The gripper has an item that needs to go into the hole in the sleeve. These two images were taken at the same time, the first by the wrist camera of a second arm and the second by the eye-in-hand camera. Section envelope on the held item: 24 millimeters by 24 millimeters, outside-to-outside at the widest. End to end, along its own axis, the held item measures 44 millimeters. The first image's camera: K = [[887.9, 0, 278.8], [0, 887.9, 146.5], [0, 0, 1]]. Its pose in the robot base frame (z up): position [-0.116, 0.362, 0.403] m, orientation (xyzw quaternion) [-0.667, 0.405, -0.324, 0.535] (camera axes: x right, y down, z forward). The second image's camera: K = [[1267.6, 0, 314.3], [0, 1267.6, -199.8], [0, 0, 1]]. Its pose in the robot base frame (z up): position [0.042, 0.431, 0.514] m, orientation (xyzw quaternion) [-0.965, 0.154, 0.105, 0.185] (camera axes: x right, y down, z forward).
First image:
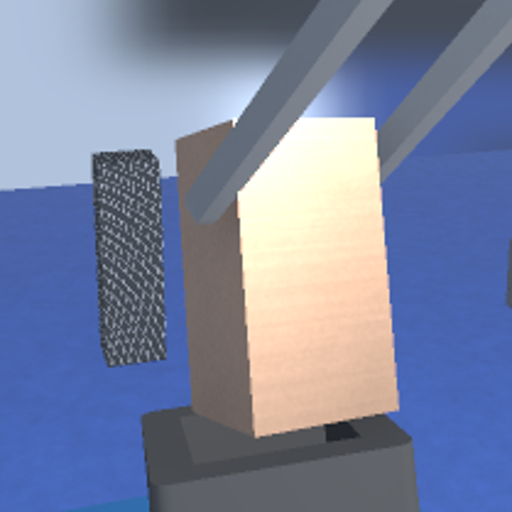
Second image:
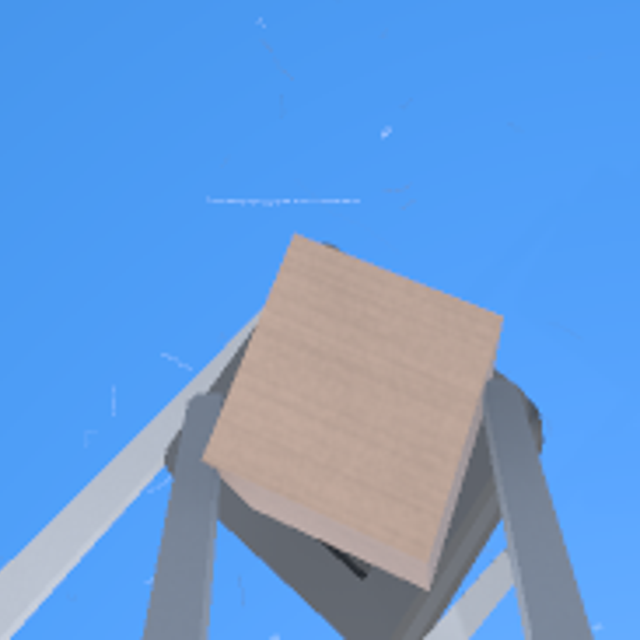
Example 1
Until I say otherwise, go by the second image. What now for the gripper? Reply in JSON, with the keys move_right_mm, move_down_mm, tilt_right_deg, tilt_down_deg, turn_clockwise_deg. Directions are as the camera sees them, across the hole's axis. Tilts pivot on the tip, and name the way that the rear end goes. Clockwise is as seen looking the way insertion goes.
{"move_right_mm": -3.9, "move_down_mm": -2.5, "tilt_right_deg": -5, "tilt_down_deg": 2, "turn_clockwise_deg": 16}
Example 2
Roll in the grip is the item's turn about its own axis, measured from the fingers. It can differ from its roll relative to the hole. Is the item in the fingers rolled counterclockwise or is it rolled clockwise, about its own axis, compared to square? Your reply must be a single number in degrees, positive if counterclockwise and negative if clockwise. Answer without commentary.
-25
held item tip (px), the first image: (291, 410)
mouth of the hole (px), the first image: (264, 426)
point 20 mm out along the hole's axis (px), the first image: (251, 297)
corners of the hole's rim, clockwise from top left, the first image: (179, 417), (321, 395), (361, 436), (193, 464)
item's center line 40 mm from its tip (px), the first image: (273, 156)
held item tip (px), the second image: (373, 450)
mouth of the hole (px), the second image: (345, 432)
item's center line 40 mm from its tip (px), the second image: (358, 394)
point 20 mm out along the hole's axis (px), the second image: (322, 411)
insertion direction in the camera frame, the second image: [0.16, 0.54, 0.83]
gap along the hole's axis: 1.6 mm
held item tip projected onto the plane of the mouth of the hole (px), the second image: (374, 452)
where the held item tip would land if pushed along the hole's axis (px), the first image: (292, 420)
